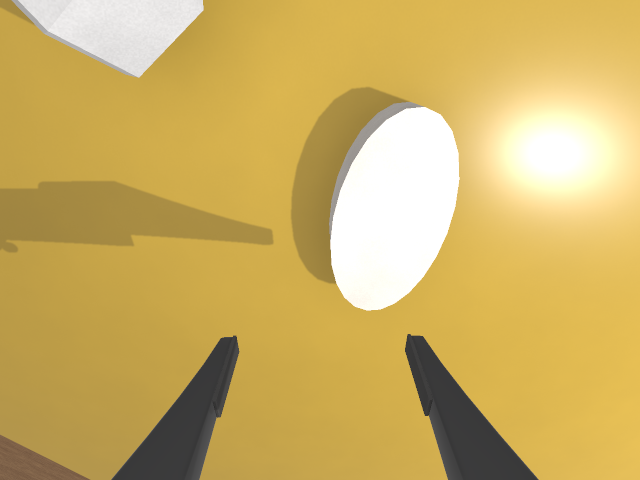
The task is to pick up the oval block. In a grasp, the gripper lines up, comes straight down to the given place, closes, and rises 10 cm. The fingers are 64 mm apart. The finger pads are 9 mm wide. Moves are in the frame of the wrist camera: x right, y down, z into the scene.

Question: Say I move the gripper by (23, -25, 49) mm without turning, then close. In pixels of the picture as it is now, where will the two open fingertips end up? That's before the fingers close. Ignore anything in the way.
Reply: (304, 267) and (424, 265)

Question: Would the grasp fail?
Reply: No.
